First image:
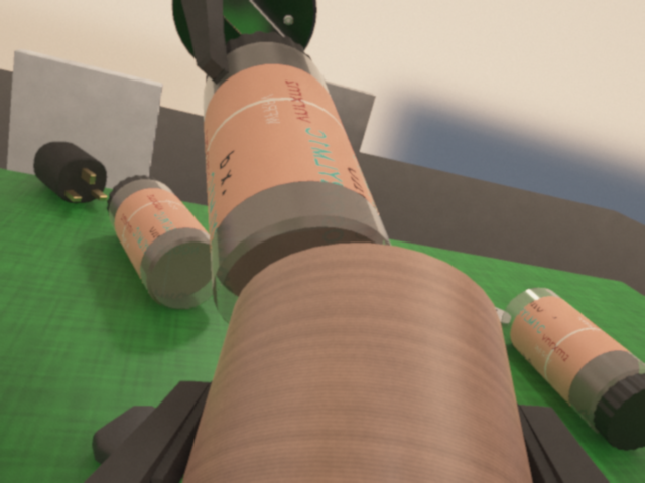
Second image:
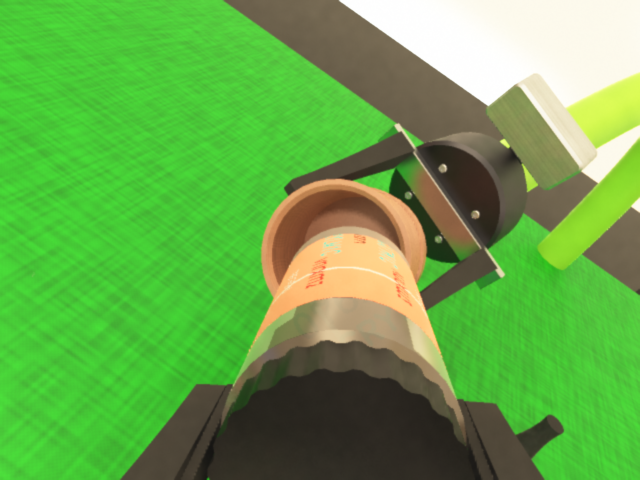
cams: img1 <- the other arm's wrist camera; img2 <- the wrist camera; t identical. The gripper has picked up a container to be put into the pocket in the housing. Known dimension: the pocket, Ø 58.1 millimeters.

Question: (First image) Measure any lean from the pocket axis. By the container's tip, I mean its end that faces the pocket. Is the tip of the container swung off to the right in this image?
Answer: Yes.
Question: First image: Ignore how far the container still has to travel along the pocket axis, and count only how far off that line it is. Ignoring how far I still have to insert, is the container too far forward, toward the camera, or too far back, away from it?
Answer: It's too far forward.
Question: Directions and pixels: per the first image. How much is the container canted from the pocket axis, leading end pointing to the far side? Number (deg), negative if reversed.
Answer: 1
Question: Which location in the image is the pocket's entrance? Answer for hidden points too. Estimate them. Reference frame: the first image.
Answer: [363, 342]
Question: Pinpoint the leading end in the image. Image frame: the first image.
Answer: [308, 291]
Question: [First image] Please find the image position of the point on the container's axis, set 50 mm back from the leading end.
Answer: [283, 182]
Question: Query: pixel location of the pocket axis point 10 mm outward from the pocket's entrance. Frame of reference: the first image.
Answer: [364, 311]
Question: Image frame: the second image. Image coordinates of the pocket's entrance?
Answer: [333, 256]
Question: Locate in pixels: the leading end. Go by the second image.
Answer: [349, 287]
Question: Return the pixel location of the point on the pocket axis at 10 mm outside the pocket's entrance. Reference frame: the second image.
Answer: [327, 257]
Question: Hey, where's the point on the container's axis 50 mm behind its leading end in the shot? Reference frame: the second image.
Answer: [346, 337]
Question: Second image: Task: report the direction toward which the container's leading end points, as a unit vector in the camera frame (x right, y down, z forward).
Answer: [0.06, -0.22, 0.97]
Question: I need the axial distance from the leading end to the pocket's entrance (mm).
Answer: 14 mm
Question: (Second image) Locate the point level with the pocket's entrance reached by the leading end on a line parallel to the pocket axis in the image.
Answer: [356, 284]
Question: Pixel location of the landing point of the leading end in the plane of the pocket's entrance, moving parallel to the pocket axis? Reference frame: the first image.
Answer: [301, 333]
